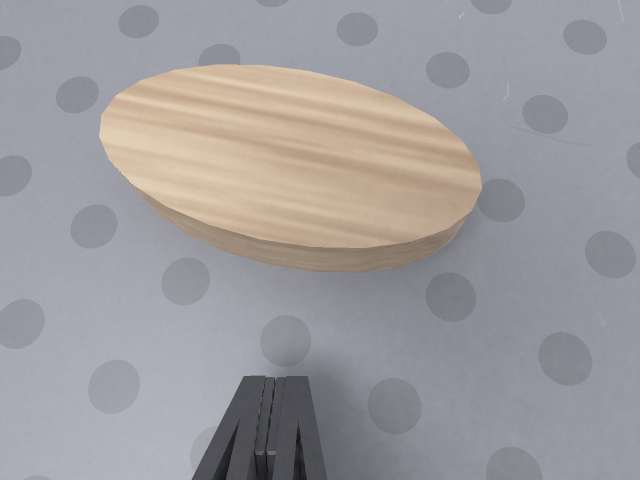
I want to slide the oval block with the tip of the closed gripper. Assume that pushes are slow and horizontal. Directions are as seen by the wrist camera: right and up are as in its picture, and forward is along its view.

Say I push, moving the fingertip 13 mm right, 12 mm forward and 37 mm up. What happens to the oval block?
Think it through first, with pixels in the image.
The push goes from (278, 404) to (350, 199).
In the image, it goes mostly up.
The center of mass is at (288, 169).
The push's line passes right of the center of mass.
Pushing up, right of the center of mass, turns it counterclockwise.
Answer: It slides, and turns counterclockwise by about 25° (seen from above).

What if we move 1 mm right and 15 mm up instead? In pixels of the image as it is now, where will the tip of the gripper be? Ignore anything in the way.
(285, 316)
